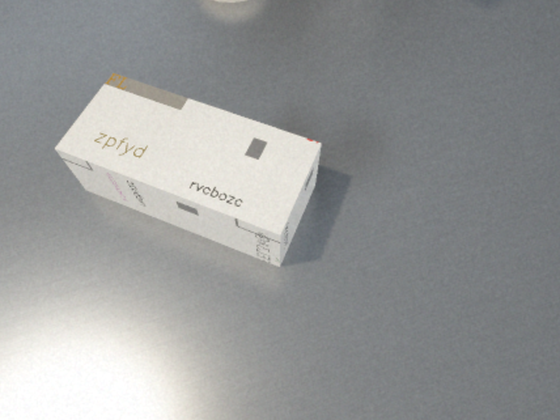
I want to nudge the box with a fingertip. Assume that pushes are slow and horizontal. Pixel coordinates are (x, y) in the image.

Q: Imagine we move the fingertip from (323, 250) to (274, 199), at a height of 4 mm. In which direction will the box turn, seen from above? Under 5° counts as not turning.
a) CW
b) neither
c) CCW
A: c
